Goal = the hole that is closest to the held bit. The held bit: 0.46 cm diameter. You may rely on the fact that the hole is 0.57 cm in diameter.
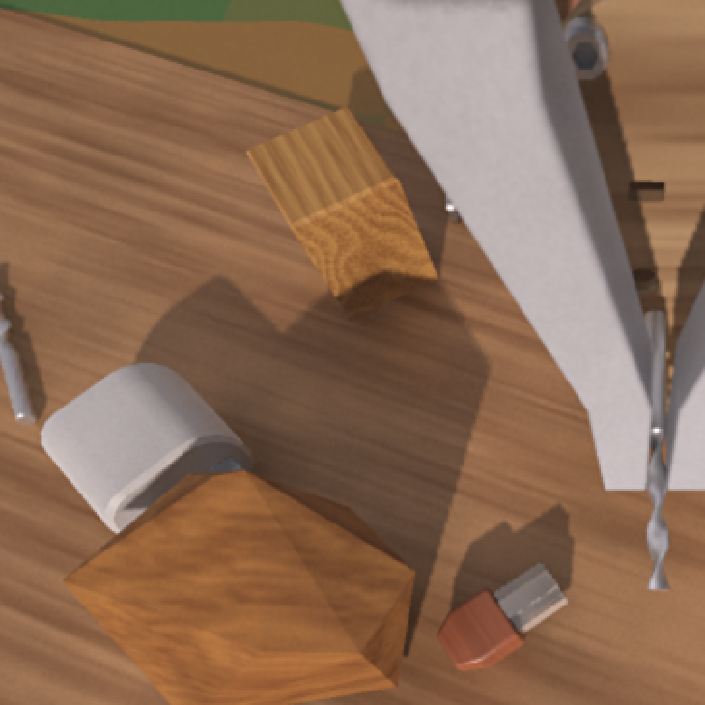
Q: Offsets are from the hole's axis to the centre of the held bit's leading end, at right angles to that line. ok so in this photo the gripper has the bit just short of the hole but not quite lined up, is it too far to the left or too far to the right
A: too far to the right

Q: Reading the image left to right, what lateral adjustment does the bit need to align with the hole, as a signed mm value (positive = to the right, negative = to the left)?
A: -2 mm

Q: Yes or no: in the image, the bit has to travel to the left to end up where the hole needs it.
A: Yes

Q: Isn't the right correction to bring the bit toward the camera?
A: Yes

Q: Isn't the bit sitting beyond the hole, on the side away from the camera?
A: Yes

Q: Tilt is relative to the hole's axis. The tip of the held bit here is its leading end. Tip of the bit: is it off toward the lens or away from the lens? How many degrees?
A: Toward the lens, 9.2°
